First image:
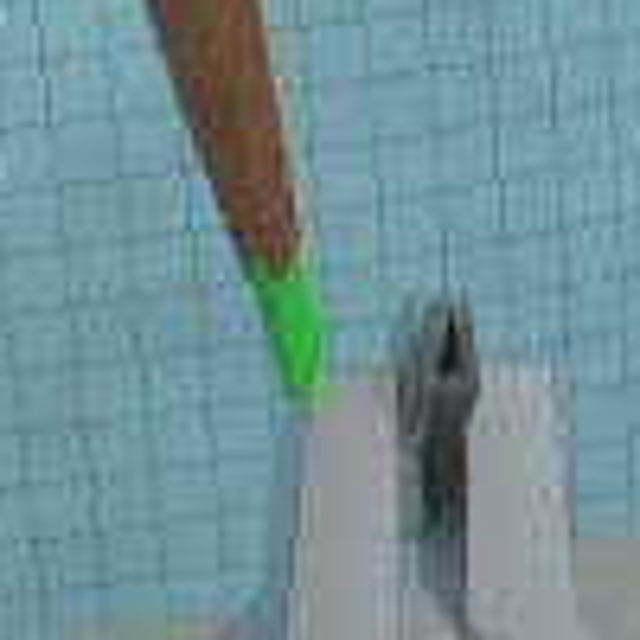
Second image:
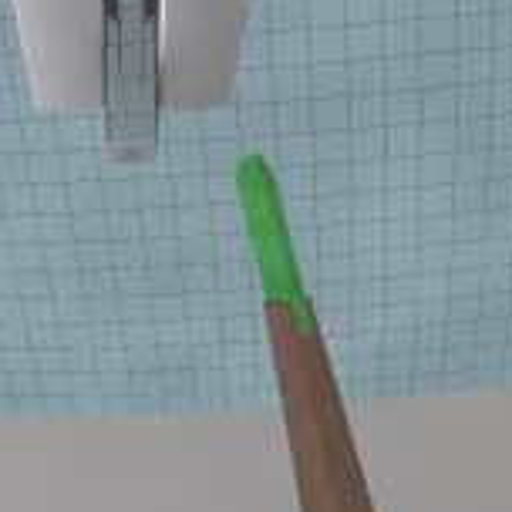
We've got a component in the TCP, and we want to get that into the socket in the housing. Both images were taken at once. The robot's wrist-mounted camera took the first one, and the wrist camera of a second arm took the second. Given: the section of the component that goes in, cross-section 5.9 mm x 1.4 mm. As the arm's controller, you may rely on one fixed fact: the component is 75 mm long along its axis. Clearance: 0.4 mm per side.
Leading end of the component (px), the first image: (306, 386)
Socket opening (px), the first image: (443, 338)
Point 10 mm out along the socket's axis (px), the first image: (464, 266)
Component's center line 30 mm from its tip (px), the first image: (226, 82)
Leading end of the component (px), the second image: (248, 156)
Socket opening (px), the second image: (132, 155)
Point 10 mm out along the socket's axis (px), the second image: (133, 256)
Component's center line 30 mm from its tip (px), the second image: (322, 451)
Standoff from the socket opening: 1 mm
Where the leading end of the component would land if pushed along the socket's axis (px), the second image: (248, 143)
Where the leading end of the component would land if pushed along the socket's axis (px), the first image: (305, 394)
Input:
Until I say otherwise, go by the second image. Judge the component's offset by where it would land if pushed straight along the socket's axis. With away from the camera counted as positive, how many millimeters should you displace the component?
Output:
4 mm
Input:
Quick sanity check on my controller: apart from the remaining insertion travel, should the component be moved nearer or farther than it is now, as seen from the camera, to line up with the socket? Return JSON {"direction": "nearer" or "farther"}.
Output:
{"direction": "farther"}
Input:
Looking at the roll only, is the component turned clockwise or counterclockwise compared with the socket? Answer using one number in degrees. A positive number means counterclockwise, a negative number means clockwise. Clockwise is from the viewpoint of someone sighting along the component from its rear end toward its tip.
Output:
-18
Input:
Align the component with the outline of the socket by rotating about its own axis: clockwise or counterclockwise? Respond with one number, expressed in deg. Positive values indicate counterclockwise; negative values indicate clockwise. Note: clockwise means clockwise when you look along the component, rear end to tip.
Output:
+18
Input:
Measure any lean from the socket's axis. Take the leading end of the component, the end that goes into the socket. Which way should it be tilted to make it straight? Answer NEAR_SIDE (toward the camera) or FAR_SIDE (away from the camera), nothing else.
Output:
FAR_SIDE
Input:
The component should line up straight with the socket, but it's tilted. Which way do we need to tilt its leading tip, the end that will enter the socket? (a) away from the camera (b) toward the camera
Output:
a
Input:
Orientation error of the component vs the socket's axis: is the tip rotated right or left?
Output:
Left
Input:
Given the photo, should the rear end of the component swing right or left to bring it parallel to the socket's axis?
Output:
Left
